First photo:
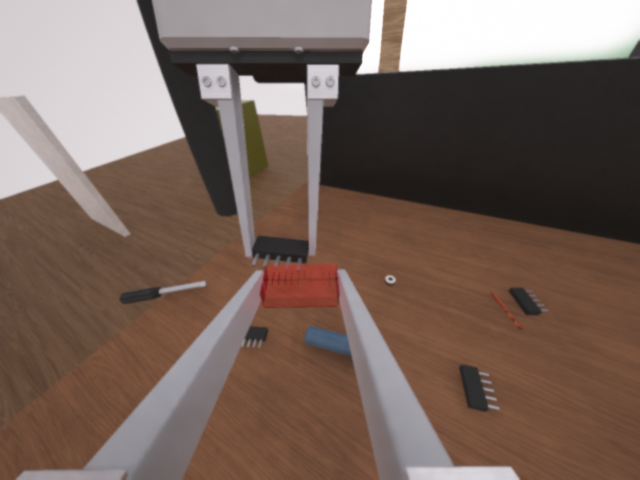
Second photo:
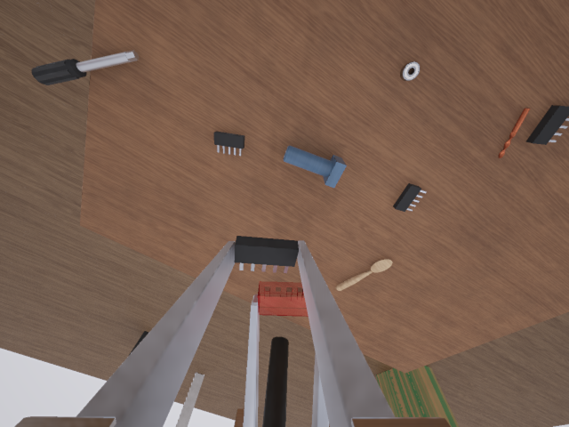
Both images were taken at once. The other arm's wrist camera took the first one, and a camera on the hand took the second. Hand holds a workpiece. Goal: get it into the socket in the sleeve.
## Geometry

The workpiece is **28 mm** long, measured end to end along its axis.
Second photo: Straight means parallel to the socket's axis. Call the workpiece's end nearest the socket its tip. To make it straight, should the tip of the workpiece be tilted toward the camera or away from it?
The tip should be tilted 3° toward the camera.

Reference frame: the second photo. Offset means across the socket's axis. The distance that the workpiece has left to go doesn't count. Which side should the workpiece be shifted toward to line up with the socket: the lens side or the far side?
the lens side

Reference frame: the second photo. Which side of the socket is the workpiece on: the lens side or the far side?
the far side

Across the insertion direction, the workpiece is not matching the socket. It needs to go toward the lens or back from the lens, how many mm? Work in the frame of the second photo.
Toward the lens, 8 mm.

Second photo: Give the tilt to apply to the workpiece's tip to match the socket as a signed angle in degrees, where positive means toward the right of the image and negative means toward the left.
+7°

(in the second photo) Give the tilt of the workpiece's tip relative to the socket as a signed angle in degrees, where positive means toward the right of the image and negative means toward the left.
-7°

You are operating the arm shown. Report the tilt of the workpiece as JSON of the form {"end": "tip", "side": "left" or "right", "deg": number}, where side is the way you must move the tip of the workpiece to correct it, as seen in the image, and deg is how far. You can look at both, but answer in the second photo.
{"end": "tip", "side": "right", "deg": 7}

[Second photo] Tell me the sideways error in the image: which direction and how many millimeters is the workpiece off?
Left, 19 mm

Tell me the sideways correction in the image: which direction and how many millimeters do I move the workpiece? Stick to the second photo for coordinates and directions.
Right, 19 mm

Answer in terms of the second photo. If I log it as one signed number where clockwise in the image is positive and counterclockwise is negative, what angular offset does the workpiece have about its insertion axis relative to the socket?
-3°
